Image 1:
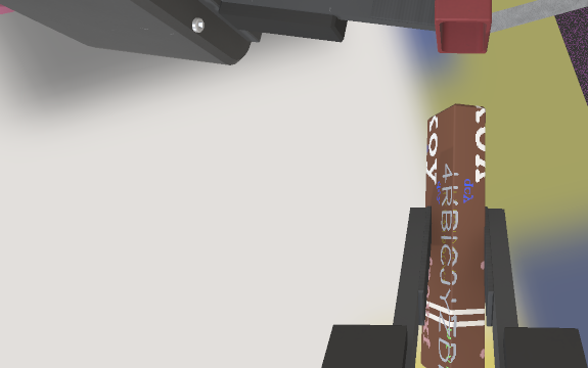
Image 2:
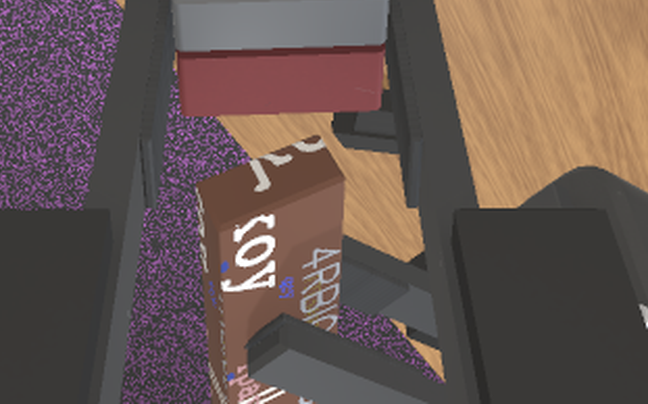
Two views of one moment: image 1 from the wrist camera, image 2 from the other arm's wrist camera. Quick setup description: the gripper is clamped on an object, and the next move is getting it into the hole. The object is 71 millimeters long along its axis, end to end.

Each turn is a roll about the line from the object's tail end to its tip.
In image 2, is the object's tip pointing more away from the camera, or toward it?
toward
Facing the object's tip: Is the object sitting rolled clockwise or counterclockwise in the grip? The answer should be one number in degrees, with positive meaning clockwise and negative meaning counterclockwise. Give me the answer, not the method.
-23
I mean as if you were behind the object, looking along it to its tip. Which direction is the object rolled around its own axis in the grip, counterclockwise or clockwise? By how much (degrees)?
clockwise, 23°
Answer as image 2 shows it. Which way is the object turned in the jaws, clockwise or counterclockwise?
counterclockwise
